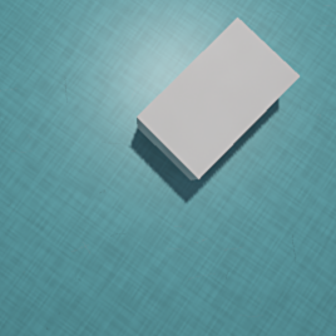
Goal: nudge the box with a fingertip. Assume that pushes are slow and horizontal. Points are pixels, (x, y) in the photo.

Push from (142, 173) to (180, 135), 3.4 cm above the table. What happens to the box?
It slides along with almost no turn.
